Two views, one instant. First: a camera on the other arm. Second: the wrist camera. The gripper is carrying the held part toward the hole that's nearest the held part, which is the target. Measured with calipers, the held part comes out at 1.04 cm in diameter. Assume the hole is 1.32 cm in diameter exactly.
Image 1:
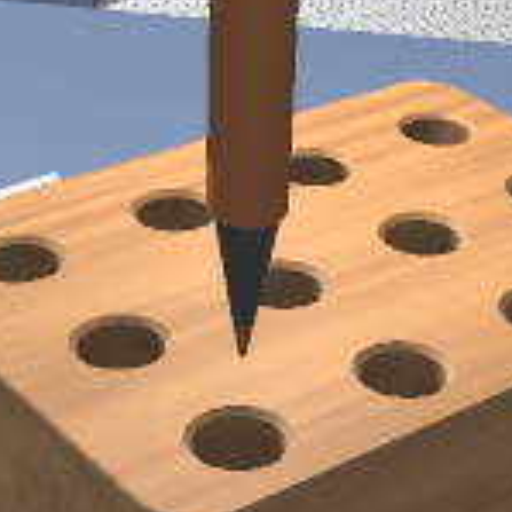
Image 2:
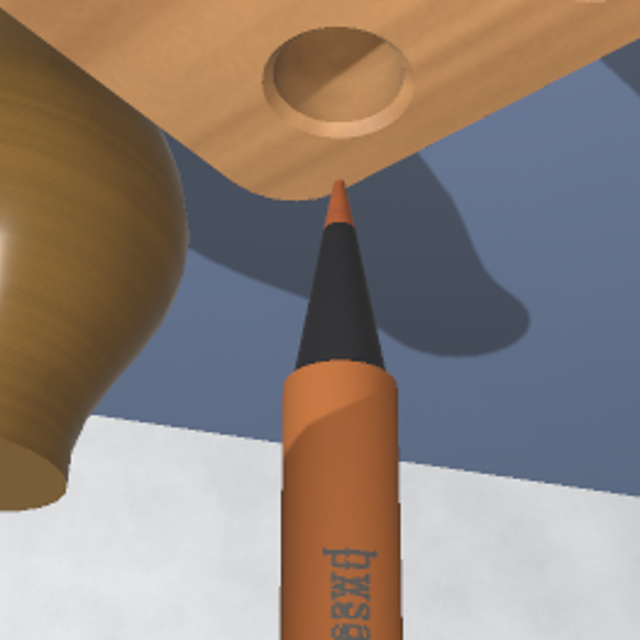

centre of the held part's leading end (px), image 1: [242, 354]
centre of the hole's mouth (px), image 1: [239, 437]
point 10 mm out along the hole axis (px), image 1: [239, 376]
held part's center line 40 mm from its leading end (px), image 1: [251, 78]
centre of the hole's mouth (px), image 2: [338, 85]
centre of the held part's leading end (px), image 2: [339, 182]
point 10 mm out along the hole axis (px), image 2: [337, 166]
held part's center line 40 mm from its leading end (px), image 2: [341, 573]
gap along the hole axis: 12.7 mm
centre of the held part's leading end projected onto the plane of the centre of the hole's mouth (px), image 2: [340, 77]
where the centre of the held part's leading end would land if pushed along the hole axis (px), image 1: [241, 432]
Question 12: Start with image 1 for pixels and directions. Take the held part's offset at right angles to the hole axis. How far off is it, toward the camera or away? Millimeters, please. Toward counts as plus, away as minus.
-1.1 mm
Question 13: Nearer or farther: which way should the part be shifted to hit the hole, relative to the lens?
Nearer
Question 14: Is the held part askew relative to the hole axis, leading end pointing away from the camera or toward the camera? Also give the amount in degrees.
away, 1 deg
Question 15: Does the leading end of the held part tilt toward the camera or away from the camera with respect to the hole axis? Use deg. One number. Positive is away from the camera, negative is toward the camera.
1
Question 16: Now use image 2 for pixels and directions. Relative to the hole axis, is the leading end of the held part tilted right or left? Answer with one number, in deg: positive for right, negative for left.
-1
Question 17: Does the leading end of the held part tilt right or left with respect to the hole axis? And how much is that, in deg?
left, 1 deg
